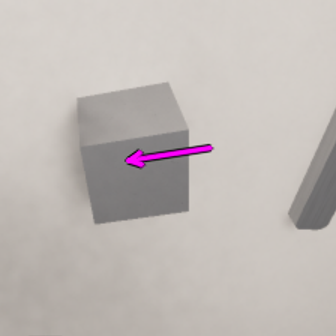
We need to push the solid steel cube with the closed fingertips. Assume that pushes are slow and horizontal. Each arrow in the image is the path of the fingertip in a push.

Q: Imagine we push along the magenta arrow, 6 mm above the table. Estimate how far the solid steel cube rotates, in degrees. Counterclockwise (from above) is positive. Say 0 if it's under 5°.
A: -46
